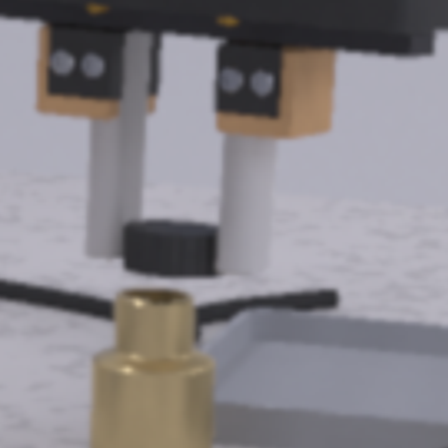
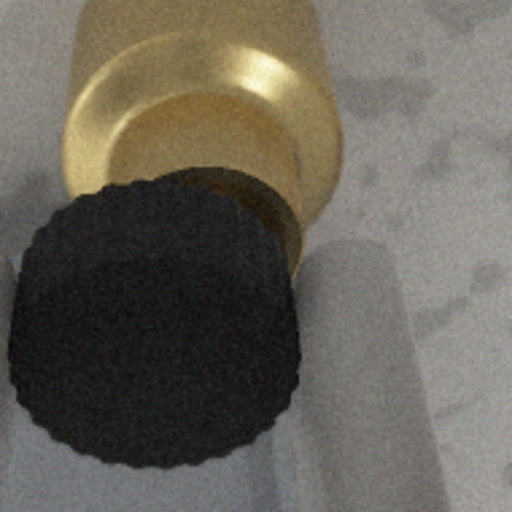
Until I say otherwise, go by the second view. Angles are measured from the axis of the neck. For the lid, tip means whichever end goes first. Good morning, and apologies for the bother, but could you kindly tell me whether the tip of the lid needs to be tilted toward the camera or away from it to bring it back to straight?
Away
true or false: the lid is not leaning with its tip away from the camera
true
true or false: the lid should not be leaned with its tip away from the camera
false
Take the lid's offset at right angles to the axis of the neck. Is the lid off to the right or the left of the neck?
It's off to the left.
